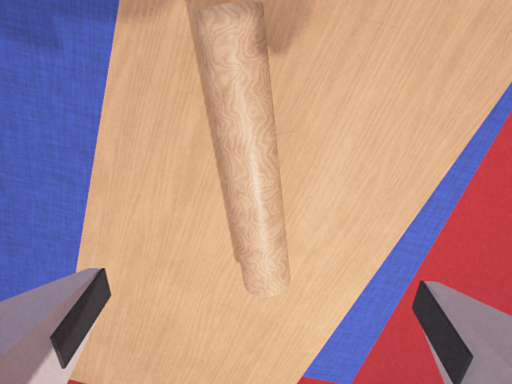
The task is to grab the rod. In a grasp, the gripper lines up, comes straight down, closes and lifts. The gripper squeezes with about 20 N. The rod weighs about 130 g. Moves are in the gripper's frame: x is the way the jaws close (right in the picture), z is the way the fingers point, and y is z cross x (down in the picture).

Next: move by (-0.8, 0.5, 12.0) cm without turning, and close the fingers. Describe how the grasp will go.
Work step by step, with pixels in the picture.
Open fingertips: (179, 167) and (326, 172)
Their height above the table: 1.6 cm
Way in: clear.
The fingers overlap it by 2.2 cm from their tips.
Width at the pads: 4.0 cm
Once gripped, the pads press on it about 10° from head-on.
Weight: about 130 g
Center of mass: (251, 170), 0.1 cm horizontally from the middle of where it's gripped
The pads can hold that.
Answer: It's held firmly, and lifts cleanly.
